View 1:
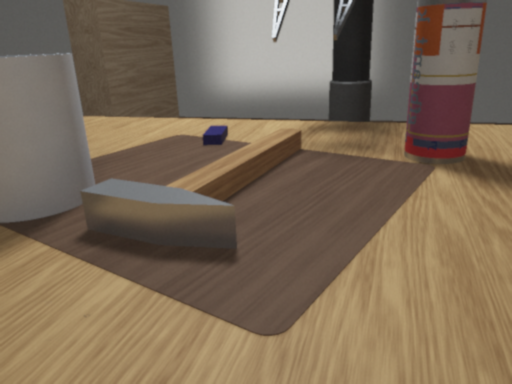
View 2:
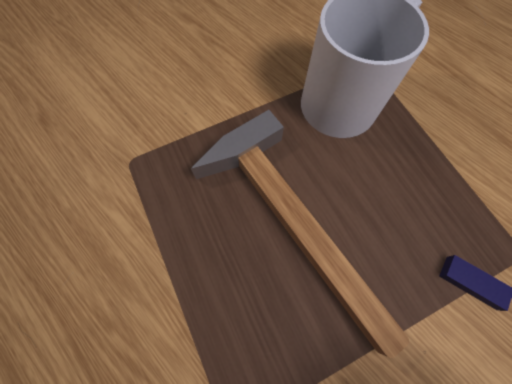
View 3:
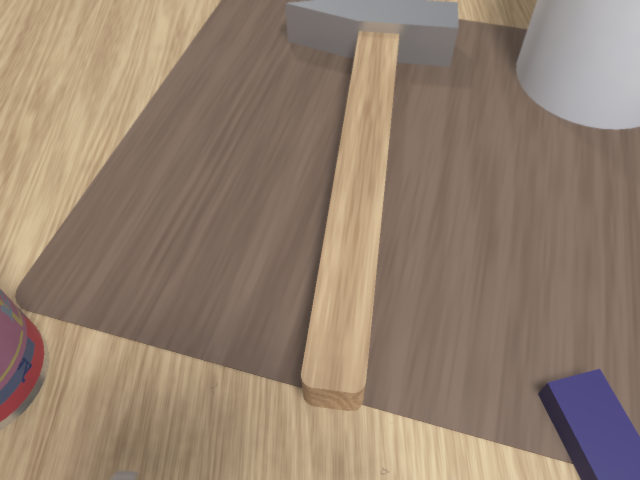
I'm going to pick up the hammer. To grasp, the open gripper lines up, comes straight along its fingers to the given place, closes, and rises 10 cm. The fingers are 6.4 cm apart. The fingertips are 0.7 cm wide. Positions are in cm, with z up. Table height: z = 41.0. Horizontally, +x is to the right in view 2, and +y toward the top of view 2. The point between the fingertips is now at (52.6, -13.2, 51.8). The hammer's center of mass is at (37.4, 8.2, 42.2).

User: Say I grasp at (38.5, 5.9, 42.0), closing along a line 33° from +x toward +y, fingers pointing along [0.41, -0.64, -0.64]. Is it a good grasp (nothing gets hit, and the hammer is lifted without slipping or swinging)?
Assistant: Yes
